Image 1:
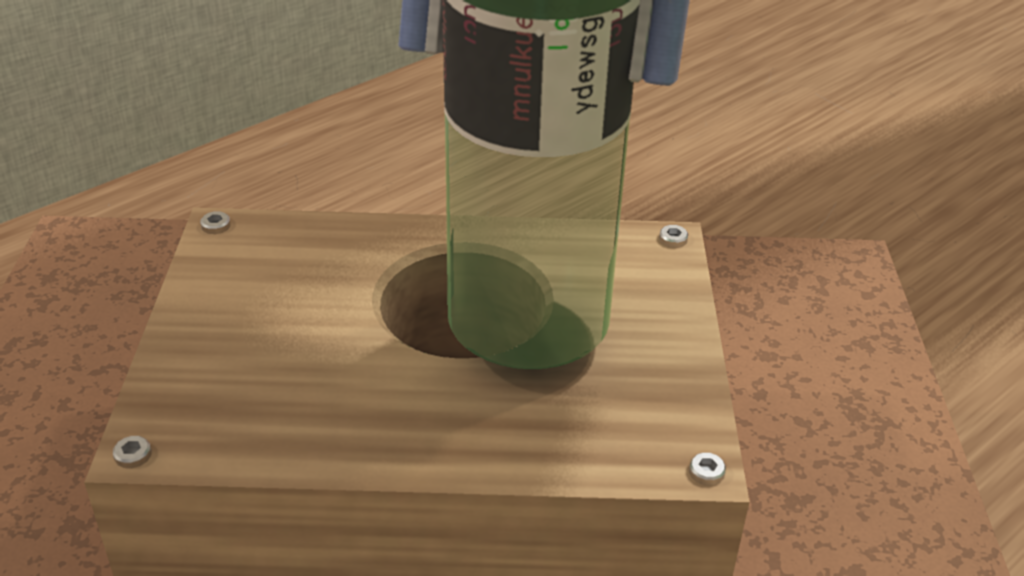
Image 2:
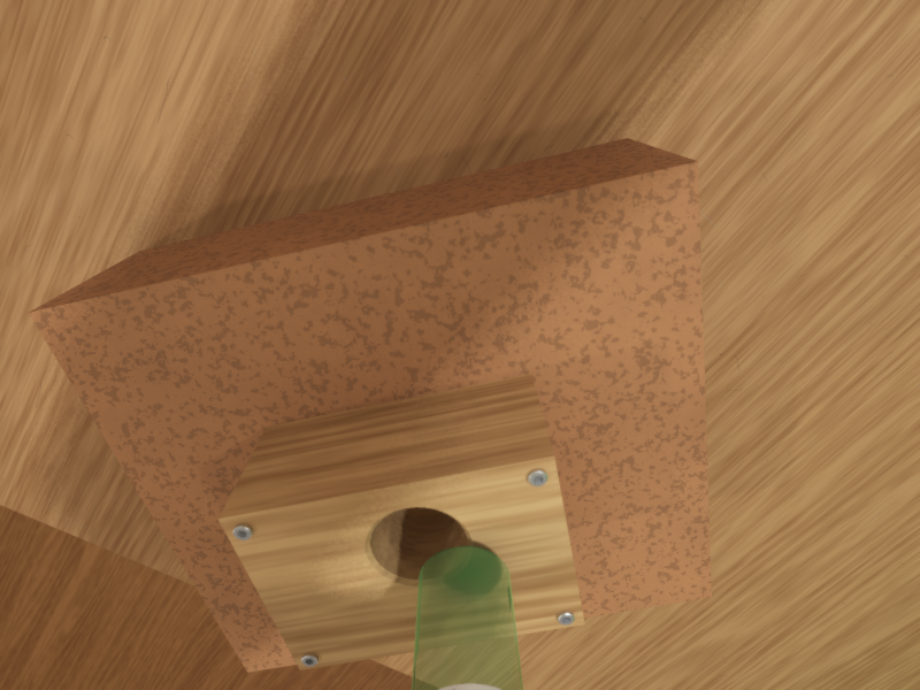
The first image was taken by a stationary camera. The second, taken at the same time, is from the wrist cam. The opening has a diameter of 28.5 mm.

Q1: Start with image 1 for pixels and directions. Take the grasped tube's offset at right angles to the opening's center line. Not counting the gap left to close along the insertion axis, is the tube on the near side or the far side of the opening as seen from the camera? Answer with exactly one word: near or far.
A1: near
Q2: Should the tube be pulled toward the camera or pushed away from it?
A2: pushed
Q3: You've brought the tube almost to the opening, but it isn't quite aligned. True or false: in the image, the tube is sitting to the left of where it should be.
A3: False
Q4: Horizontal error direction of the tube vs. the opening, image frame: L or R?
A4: R
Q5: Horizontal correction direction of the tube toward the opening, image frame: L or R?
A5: L
